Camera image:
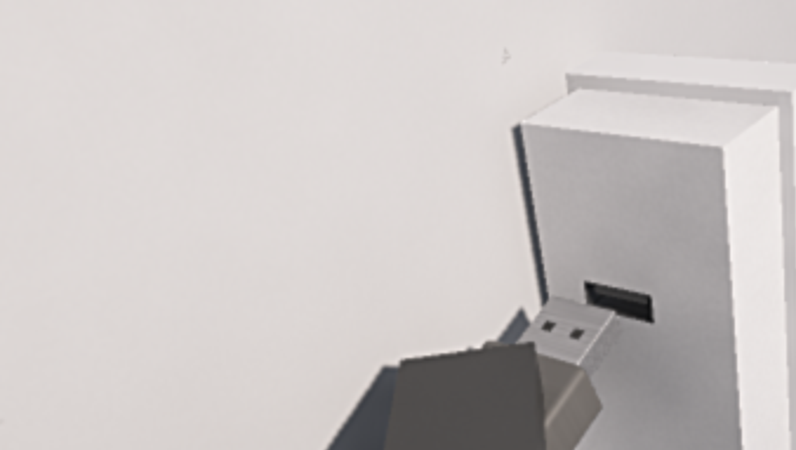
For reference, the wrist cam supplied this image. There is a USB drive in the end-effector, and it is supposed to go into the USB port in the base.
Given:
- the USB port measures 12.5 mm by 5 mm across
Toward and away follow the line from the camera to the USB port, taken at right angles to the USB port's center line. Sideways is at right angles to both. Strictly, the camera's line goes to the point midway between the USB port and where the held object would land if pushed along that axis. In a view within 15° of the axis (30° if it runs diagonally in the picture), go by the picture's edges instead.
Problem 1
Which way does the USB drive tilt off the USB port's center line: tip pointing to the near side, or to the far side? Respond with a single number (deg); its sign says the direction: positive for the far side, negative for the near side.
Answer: -13.7
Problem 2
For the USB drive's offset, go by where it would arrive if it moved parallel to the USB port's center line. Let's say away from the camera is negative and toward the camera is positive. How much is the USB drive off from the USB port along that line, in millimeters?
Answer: -1.9 mm
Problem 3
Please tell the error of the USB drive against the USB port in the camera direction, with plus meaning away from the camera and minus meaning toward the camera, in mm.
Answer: +1.9 mm
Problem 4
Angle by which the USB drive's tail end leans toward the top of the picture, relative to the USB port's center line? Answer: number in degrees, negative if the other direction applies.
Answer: -13.7
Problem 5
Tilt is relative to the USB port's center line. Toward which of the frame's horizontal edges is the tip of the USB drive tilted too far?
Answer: Toward the top edge
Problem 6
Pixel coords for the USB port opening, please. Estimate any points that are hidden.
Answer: (618, 302)
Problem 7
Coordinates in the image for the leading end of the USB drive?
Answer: (587, 312)
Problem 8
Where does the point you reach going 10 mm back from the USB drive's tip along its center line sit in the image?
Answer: (552, 361)
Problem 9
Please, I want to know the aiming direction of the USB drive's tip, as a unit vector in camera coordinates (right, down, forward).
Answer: [0.55, -0.74, 0.38]
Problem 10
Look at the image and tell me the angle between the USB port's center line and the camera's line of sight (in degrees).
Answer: 46.1°
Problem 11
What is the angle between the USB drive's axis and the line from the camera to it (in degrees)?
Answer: 62.2°
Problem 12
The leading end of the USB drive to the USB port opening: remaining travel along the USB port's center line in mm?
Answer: 4.5 mm
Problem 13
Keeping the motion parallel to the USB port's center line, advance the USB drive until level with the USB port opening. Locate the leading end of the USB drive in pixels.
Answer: (604, 298)
